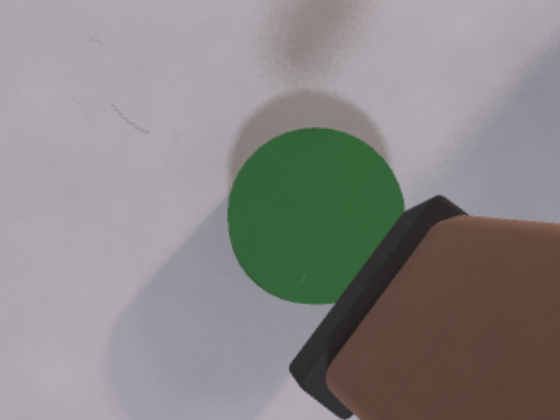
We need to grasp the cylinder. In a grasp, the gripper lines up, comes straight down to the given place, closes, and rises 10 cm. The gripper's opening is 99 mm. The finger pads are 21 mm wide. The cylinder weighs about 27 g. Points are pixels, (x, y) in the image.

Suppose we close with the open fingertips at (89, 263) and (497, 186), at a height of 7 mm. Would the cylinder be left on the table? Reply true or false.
false
